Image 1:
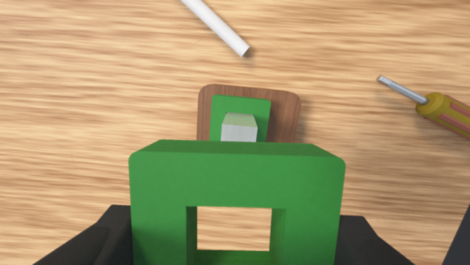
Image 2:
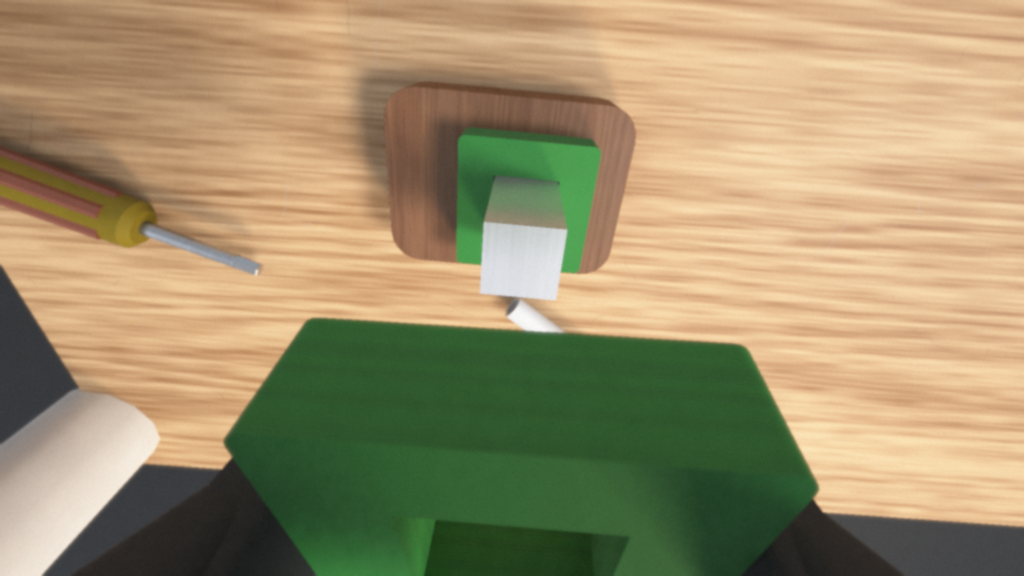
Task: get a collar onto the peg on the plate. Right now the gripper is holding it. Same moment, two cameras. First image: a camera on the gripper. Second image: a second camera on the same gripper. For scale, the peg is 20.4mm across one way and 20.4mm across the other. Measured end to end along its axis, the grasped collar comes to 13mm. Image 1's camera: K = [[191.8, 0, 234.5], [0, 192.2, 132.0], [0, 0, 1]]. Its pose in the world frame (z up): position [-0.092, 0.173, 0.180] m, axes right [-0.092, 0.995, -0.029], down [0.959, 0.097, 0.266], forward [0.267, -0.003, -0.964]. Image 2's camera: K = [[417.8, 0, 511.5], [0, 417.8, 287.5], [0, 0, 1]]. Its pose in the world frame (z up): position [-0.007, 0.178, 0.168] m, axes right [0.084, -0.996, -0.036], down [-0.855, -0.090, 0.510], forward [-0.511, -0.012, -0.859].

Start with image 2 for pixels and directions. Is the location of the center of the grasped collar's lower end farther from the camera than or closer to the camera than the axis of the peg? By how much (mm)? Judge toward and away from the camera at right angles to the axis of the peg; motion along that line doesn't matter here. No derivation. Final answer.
2.7 mm closer

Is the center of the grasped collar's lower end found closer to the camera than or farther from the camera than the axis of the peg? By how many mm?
2.7 mm closer

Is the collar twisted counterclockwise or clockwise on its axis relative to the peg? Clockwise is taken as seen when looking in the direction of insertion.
counterclockwise

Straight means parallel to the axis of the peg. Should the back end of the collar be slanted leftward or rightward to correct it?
It should be slanted rightward.

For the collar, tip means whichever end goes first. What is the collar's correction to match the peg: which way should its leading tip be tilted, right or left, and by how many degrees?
Left, 2.1 degrees

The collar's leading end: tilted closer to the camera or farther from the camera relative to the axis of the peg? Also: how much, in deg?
6.8° closer

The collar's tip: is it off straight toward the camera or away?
Toward, by 6.8°.
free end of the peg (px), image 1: (238, 142)
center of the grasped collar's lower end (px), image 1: (234, 216)
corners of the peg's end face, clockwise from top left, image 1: (222, 124), (257, 127), (253, 160), (219, 157)
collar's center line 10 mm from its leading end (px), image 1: (234, 241)
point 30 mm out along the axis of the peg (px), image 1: (237, 164)
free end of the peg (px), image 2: (521, 263)
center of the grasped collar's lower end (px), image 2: (516, 454)
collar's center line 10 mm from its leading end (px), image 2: (510, 537)
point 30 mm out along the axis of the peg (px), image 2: (519, 334)
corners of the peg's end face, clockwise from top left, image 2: (483, 222), (567, 229), (555, 300), (480, 293)
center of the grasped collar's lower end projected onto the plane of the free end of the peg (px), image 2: (522, 253)
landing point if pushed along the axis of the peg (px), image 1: (237, 147)
